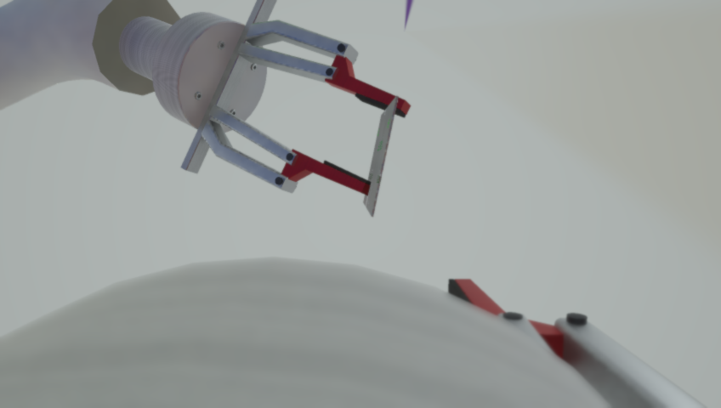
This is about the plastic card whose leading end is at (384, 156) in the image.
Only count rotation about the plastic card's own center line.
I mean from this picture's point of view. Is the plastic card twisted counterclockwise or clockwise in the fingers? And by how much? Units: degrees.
counterclockwise, 13.9°
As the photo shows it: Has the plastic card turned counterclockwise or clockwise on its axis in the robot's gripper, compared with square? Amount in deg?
counterclockwise, 13.9°
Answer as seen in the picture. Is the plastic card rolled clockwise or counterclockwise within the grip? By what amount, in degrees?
counterclockwise, 13.9°
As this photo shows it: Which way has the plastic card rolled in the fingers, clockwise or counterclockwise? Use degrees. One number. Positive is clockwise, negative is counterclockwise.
-13.9
